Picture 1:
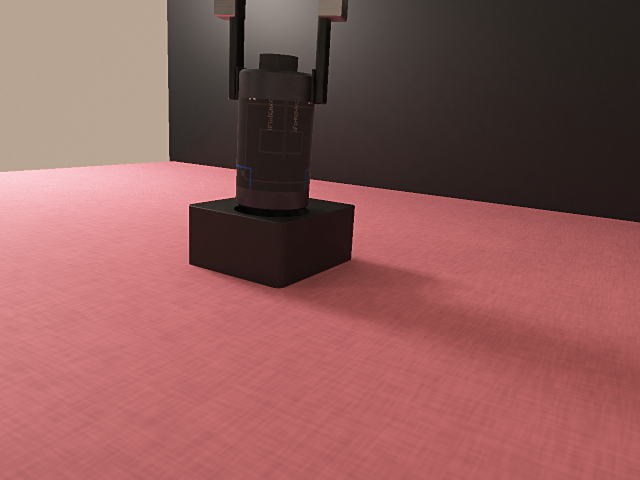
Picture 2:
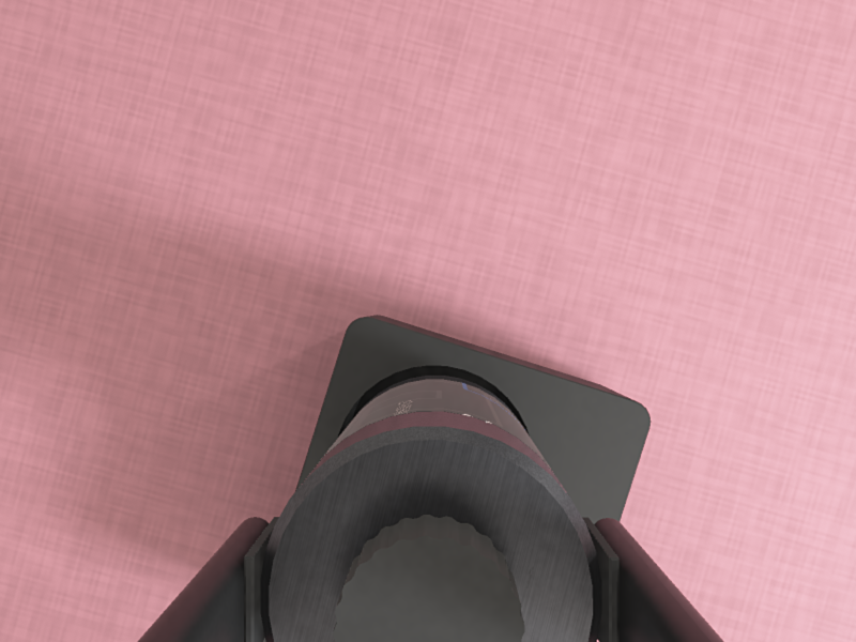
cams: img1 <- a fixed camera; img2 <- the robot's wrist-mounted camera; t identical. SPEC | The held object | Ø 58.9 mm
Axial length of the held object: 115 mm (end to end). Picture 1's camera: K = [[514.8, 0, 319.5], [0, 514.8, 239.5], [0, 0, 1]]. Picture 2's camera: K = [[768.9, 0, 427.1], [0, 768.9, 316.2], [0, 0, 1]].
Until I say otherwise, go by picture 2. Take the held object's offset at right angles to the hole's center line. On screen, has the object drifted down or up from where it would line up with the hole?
Down
